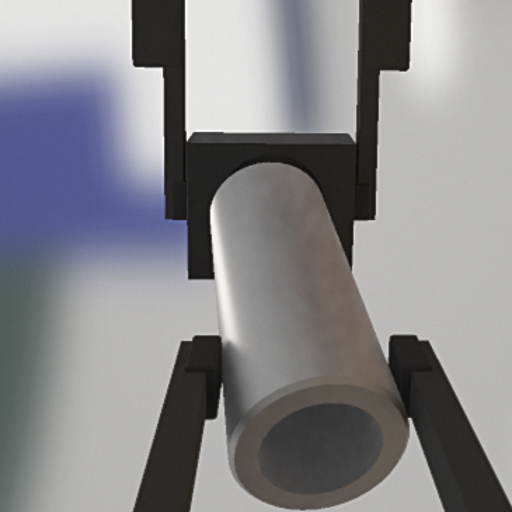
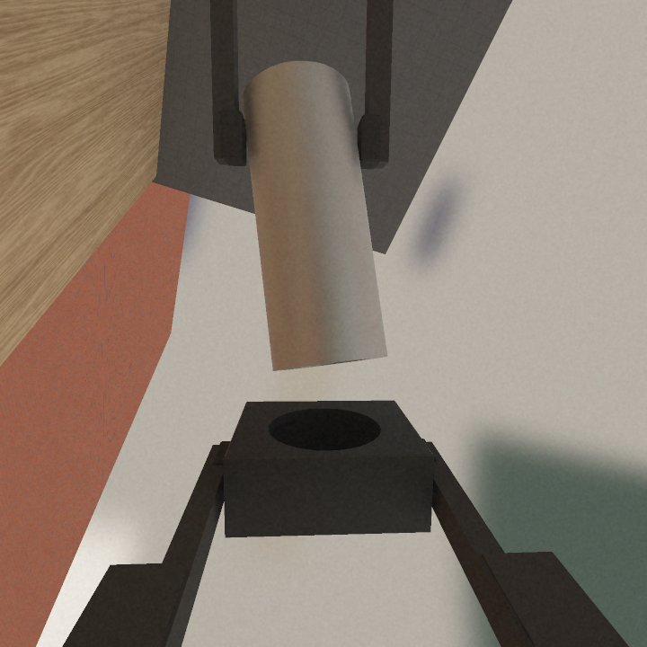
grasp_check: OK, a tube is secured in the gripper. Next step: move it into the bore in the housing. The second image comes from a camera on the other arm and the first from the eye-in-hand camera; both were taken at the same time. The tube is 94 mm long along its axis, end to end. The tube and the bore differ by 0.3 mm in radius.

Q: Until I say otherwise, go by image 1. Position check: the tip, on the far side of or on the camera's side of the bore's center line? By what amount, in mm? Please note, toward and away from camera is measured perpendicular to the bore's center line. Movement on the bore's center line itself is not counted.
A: Camera's side, 4 mm
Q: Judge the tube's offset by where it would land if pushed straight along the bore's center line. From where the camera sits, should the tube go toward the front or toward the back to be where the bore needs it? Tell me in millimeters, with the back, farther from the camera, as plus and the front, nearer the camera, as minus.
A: +4 mm
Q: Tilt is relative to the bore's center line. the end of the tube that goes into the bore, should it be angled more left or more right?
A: right
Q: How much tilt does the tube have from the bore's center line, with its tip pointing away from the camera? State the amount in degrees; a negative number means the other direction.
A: -14
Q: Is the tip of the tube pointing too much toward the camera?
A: Yes
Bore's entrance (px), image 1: (271, 205)
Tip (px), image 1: (267, 213)
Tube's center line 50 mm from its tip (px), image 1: (289, 310)
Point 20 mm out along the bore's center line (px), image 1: (271, 221)
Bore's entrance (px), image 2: (324, 426)
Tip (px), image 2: (330, 363)
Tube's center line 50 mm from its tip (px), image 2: (311, 217)
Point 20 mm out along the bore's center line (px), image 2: (325, 369)
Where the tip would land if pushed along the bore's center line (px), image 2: (329, 430)
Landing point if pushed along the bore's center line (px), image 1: (268, 195)
